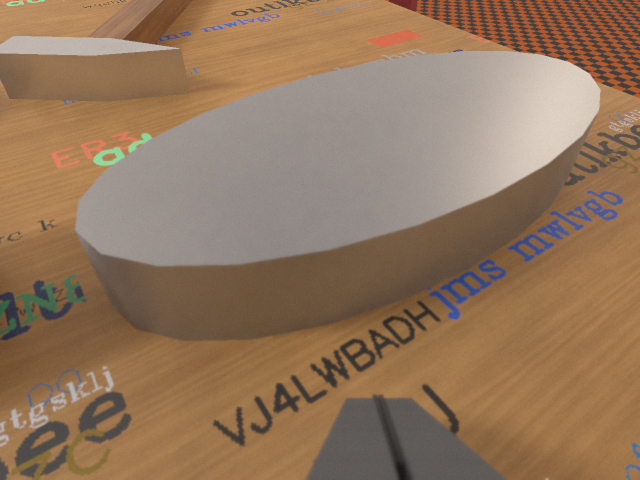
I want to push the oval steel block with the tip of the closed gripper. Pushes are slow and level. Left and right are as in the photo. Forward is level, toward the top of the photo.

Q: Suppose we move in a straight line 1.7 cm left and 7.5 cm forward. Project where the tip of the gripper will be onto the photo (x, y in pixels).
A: (303, 201)

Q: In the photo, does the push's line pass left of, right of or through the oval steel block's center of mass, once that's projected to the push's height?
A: Left of it

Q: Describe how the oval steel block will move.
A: It slides, and turns clockwise by about 20° (seen from above).

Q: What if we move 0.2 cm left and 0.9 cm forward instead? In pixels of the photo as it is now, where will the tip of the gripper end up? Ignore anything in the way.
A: (363, 389)

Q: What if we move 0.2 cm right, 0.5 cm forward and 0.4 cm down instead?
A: (383, 417)

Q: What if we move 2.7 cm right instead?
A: (511, 433)
